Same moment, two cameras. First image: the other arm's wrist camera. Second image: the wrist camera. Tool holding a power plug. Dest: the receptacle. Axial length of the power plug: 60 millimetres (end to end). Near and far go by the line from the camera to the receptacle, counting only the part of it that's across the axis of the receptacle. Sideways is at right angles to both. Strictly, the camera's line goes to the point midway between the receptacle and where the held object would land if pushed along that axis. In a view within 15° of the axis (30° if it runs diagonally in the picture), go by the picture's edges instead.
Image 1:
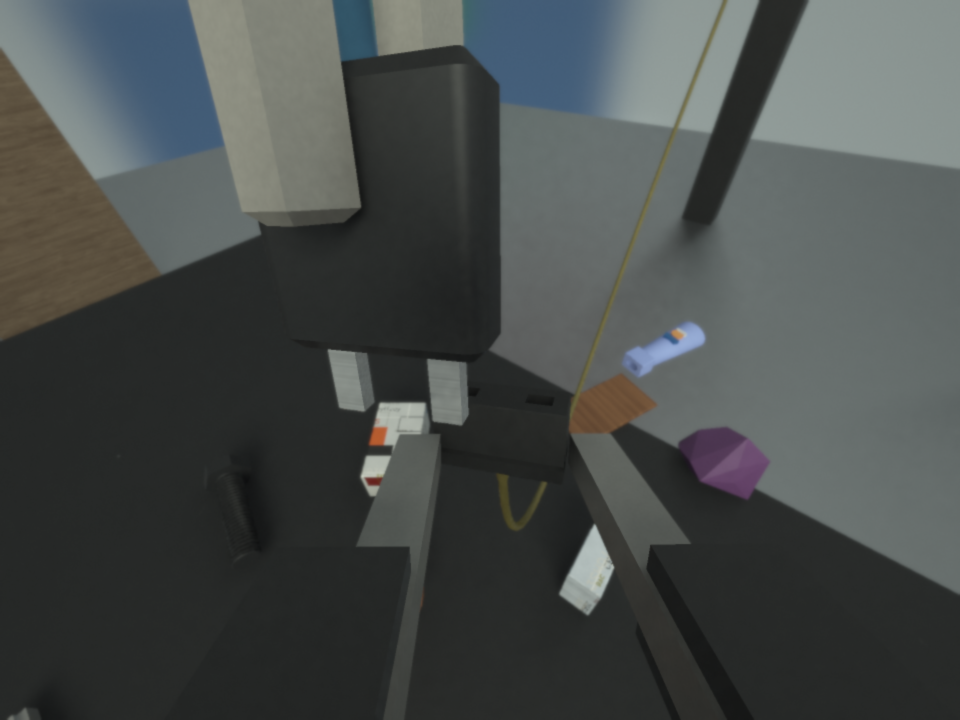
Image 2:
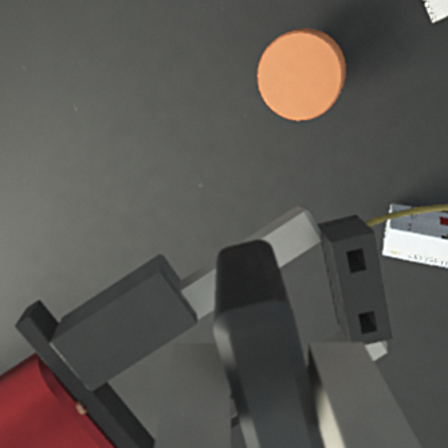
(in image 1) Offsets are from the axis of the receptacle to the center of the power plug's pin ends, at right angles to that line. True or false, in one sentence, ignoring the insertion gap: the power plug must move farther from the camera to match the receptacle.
True, it must move farther from the camera.
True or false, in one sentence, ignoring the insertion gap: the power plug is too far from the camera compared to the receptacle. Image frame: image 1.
False, it is not too far from the camera.
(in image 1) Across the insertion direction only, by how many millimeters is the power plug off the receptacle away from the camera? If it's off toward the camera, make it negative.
-25 mm
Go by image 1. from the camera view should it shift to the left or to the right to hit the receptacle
to the right
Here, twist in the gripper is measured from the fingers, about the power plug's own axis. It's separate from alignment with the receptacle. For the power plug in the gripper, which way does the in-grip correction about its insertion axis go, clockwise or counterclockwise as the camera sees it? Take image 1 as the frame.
clockwise
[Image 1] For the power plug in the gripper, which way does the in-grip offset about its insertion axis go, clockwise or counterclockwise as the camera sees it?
counterclockwise
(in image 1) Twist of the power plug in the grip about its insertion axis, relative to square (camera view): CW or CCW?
CCW
